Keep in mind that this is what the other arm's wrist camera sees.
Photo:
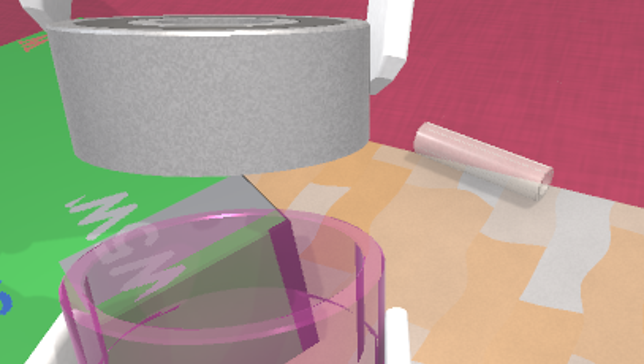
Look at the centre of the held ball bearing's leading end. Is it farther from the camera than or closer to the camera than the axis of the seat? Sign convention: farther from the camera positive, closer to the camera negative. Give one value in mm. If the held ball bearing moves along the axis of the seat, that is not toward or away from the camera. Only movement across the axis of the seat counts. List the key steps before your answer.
Leading end at (227, 137), seat at (228, 259)
Gap along the axis ≈ 15.3 mm
Pushed straight in, it lands at (241, 250)
Its miss has a component of 7.5 px farther from the camera
Scale that way ≈ 2.88 px/mm
Offset = 7.5 / 2.88 = 2.6 mm
=> 2.6
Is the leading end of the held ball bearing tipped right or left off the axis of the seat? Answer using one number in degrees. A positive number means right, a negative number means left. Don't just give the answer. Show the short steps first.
Leading end at (227, 137)
10 mm back along its center line: (218, 50)
If it were straight, that would be at (217, 50)
The difference has a component of 1.8 px right
At about 8.73 px/mm, that's 1.8 / 8.73 = 0.2 mm
Its back end leans asin(0.2 / 10) = 1° that way, so its leading end points left
=> -1
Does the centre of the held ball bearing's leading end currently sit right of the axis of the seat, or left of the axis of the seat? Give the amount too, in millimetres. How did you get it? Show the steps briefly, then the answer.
Leading end at (227, 137), seat at (228, 259)
Gap along the axis ≈ 15.3 mm
Pushed straight in, it lands at (241, 250)
Its miss has a component of 14.3 px right
Scale that way ≈ 7.55 px/mm
Offset = 14.3 / 7.55 = 1.9 mm
=> 1.9 mm right
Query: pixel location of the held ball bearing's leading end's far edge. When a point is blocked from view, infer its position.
(223, 111)
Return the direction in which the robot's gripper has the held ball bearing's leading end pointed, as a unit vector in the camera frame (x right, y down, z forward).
[-0.01, 0.88, 0.48]
